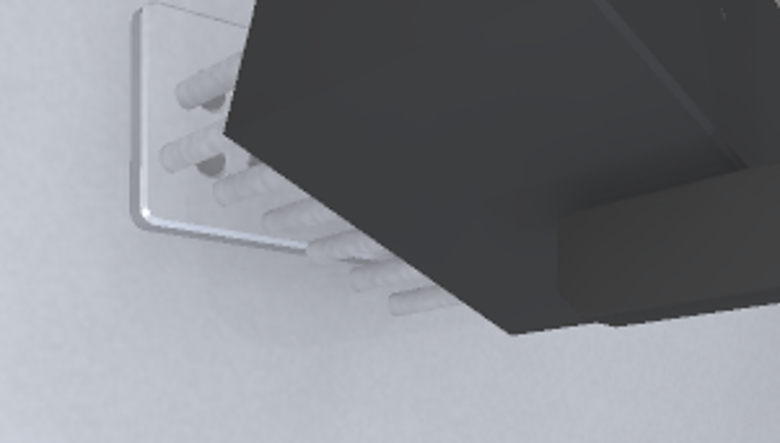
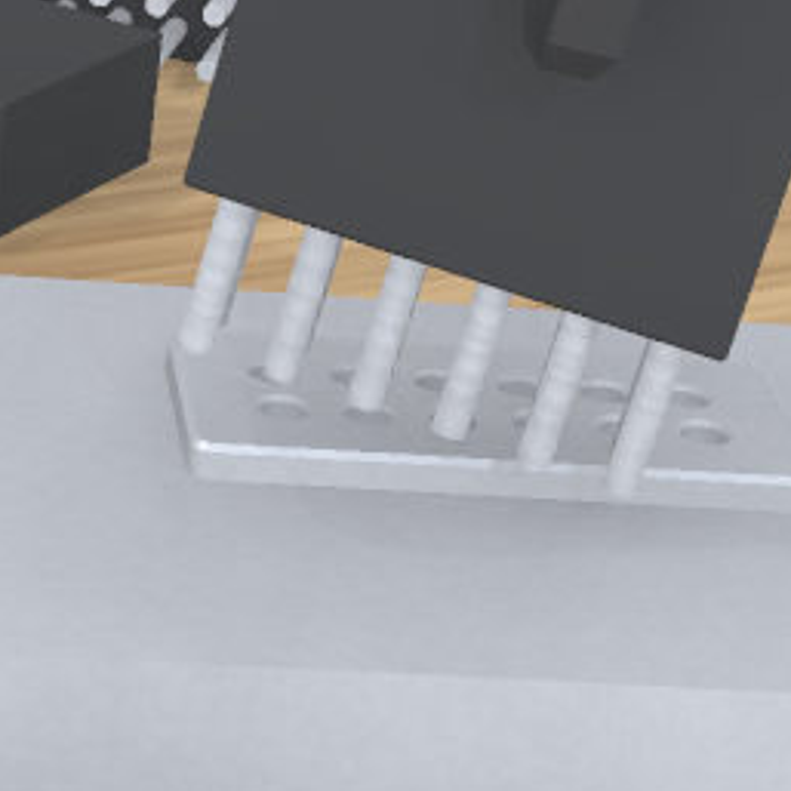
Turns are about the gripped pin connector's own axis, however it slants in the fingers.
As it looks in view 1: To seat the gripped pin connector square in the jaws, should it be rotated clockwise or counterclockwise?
counterclockwise
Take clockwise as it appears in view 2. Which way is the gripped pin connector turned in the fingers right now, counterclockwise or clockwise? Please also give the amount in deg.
clockwise, 17 deg
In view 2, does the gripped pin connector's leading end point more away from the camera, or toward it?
away
